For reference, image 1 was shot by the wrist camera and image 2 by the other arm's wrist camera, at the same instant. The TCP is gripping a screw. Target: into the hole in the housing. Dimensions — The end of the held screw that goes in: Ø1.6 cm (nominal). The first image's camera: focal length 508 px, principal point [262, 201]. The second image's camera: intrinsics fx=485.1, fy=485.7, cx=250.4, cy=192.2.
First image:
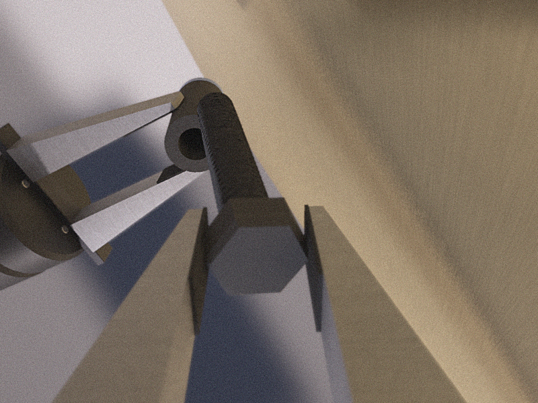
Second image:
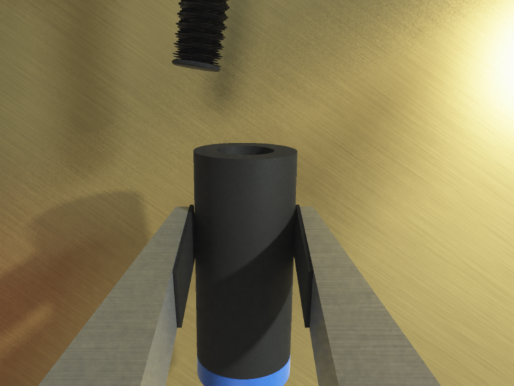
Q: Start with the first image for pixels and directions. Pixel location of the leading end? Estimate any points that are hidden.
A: [215, 108]

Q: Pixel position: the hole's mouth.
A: [195, 144]

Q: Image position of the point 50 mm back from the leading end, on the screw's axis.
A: [232, 166]

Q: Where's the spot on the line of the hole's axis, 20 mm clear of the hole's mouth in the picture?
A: [192, 160]

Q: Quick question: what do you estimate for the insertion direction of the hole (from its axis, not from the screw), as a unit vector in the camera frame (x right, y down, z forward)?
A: [-0.07, -0.46, 0.88]

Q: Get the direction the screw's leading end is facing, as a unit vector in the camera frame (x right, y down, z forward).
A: [-0.19, -0.54, 0.82]

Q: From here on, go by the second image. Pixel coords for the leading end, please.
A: [196, 68]

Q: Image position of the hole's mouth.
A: [245, 150]

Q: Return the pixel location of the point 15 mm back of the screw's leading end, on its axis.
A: [202, 18]

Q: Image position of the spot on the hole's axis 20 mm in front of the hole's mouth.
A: [246, 77]

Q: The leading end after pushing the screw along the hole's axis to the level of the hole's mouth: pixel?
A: [197, 139]

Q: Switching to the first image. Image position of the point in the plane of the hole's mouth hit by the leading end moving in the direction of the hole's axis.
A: [216, 94]

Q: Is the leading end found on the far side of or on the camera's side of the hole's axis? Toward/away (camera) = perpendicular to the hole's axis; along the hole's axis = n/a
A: camera's side

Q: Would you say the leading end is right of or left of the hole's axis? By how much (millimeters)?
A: right, 7.2 mm

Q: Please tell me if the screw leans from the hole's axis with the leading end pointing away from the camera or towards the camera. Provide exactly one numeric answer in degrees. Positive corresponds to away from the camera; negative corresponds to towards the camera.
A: -4

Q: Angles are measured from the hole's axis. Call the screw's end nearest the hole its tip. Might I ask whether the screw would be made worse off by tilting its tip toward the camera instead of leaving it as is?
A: Yes

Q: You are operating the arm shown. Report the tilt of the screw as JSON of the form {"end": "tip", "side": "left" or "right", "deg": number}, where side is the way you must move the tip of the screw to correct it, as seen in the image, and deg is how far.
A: {"end": "tip", "side": "right", "deg": 8}

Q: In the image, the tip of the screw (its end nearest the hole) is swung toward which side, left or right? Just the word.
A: left
